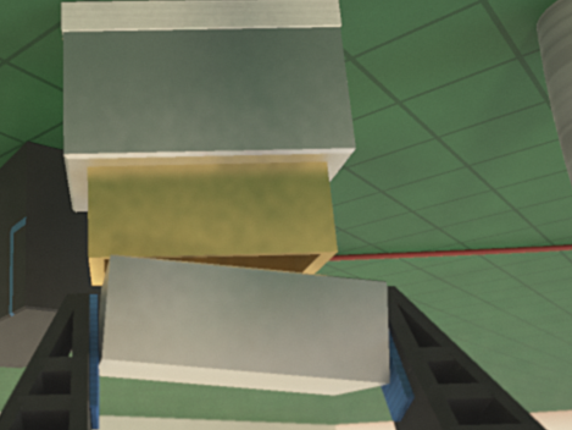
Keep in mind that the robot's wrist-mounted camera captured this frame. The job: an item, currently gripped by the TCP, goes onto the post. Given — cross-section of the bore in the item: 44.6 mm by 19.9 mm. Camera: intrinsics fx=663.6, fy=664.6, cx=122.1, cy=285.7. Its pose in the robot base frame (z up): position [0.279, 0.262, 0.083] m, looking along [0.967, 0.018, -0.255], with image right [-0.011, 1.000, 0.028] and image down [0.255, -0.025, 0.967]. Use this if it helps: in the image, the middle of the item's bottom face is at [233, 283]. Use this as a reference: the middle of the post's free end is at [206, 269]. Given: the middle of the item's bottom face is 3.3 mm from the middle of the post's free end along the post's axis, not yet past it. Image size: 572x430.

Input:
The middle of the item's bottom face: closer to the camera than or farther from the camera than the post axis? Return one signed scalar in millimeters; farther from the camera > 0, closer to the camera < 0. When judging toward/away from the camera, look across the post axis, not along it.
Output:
-1.0

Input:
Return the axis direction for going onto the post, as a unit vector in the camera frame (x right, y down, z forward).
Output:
[-0.03, -0.97, 0.26]

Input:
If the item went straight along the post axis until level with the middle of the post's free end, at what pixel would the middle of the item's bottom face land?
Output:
[232, 266]

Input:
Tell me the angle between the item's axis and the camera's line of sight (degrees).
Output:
75°

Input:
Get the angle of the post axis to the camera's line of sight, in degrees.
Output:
74°

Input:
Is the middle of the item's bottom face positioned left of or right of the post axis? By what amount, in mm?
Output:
Right, 4.8 mm

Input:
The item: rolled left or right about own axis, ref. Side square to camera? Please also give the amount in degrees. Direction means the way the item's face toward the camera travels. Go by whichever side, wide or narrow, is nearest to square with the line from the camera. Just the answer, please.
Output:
Right, 14°

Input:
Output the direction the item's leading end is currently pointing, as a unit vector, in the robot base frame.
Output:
[-0.01, 0.10, -1.00]

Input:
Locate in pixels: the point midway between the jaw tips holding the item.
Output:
[229, 302]

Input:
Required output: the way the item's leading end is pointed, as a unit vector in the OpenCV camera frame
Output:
[0.07, -0.97, 0.25]

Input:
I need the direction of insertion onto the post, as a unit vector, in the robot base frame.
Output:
[0.00, 0.00, -1.00]

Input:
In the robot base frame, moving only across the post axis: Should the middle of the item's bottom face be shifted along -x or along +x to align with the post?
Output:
+x

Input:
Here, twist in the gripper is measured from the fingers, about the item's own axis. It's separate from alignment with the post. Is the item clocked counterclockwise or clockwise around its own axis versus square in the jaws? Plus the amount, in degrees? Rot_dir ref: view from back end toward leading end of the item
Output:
Clockwise, 5°

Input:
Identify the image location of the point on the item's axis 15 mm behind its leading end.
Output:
[231, 365]

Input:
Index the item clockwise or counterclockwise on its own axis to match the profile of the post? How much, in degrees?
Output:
Counterclockwise, 5°

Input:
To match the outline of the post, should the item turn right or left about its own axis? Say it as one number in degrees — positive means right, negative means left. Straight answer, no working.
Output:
-5

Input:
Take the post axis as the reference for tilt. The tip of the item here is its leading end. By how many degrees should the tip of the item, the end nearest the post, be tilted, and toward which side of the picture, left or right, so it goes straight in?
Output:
6° to the left
